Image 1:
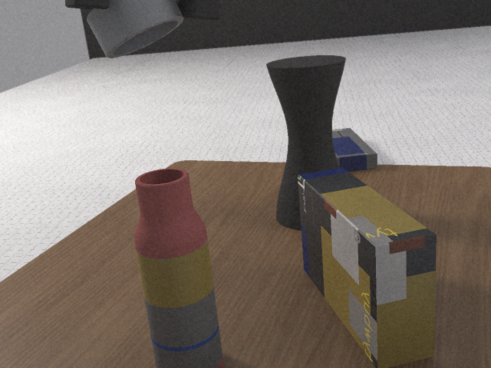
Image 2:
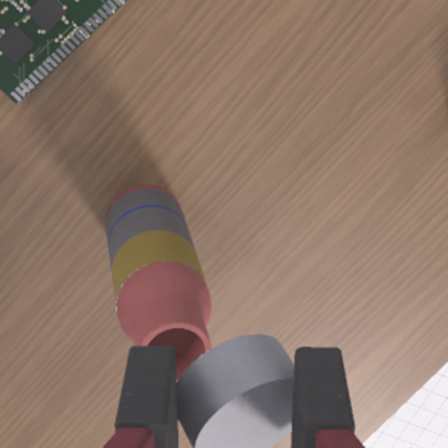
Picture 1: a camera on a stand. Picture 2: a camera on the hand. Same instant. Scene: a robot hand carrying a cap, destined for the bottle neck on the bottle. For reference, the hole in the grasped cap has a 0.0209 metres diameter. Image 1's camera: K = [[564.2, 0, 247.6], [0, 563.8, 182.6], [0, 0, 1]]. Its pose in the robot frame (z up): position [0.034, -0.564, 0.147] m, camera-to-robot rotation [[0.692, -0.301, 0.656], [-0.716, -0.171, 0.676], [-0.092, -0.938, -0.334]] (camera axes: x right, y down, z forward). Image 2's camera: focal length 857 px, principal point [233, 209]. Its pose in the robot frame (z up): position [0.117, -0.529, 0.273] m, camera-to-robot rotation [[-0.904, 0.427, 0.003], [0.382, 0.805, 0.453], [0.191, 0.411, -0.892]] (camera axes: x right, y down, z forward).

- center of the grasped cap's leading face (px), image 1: [145, 38]
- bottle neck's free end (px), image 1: [161, 176]
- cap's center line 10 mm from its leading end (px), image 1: [129, 6]
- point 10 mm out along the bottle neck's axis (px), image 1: [157, 150]
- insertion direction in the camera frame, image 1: [0.09, 0.94, 0.33]
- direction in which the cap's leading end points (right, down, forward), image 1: [0.46, 0.88, 0.13]
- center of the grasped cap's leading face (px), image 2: [228, 377]
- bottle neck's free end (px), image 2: [175, 354]
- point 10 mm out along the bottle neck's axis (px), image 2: [180, 376]
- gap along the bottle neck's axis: 51.2 mm
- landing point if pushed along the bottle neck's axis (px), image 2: [190, 257]
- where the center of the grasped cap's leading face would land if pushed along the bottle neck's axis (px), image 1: [170, 203]
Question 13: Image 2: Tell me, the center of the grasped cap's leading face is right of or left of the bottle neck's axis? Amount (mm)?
10.1 mm right
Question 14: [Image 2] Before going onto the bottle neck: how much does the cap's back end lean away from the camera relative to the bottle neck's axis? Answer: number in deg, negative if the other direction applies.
21
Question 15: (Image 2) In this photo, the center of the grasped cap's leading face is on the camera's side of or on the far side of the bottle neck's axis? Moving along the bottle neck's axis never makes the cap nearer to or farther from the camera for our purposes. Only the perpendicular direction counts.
camera's side
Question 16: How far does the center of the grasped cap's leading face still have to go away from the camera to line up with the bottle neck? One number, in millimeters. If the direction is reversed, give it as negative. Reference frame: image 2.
26.7
